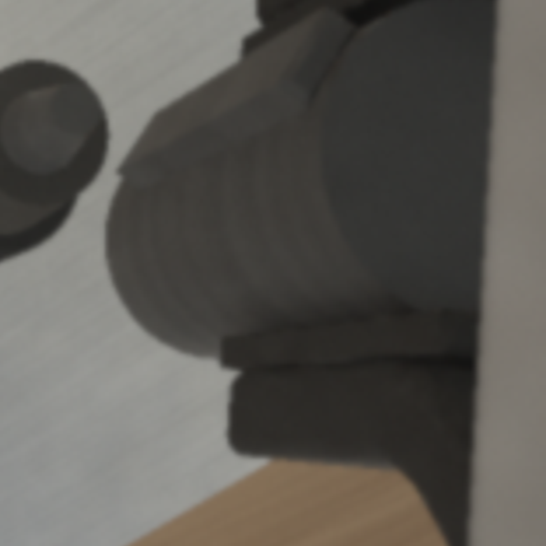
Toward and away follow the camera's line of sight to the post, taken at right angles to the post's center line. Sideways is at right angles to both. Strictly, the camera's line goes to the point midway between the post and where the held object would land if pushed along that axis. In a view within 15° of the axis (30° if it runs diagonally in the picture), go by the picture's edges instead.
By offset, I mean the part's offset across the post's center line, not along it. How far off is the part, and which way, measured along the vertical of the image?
16 mm toward the bottom
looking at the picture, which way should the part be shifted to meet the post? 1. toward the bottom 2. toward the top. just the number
2
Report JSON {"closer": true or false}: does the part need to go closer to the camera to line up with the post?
{"closer": true}
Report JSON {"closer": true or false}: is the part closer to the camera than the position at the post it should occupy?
{"closer": false}
